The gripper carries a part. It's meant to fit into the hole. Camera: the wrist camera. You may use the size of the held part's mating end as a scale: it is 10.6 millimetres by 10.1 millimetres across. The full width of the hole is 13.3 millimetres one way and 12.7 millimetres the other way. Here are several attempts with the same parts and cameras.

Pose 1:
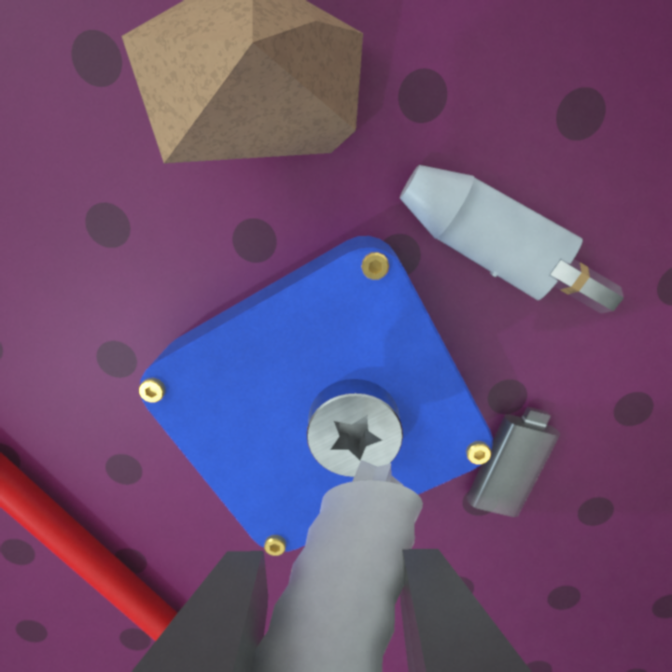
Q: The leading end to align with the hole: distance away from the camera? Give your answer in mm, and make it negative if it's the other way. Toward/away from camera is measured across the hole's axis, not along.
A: 0.7
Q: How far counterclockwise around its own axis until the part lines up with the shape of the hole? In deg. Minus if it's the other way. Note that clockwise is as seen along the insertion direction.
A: 3
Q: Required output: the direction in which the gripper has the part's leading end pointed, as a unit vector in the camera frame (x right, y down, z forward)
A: [0.32, -0.50, 0.81]

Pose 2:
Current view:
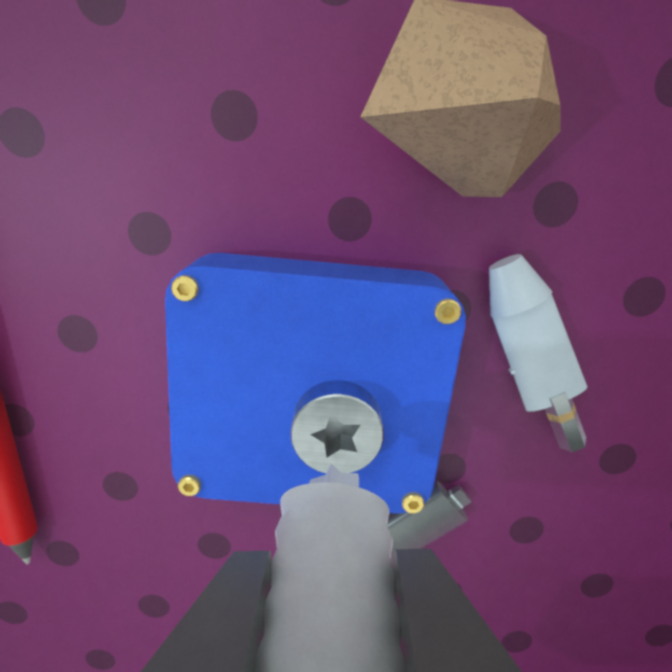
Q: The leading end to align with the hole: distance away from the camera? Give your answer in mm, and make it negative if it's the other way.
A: 0.6
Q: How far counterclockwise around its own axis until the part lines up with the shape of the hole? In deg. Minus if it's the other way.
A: 3
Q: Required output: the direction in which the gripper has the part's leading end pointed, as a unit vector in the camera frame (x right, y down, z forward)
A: [0.01, -0.41, 0.91]
